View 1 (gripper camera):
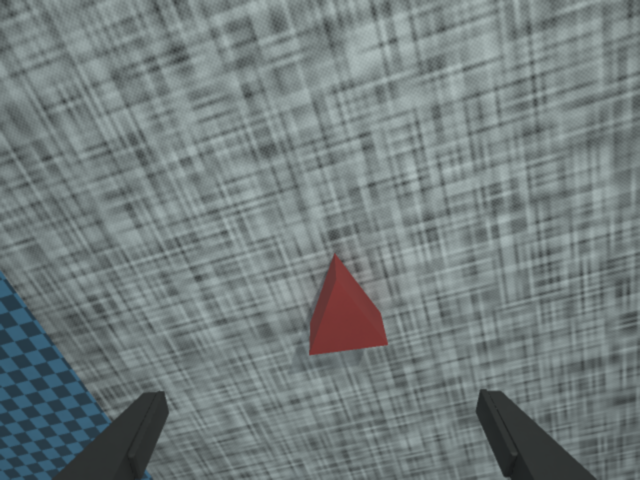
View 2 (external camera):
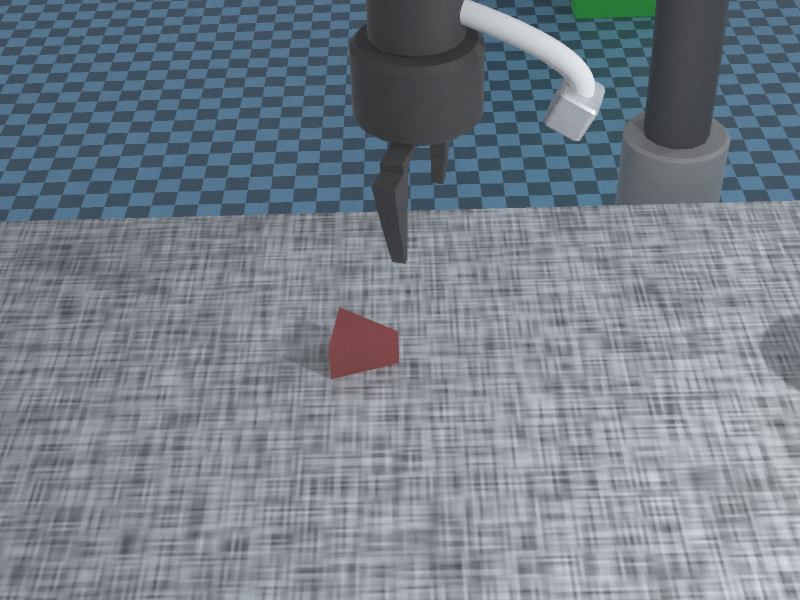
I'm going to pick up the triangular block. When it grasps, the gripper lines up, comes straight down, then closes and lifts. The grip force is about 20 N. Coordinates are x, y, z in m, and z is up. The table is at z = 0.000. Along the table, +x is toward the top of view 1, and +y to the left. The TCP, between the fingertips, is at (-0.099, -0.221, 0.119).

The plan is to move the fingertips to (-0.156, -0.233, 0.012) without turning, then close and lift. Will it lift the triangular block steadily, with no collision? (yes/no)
yes
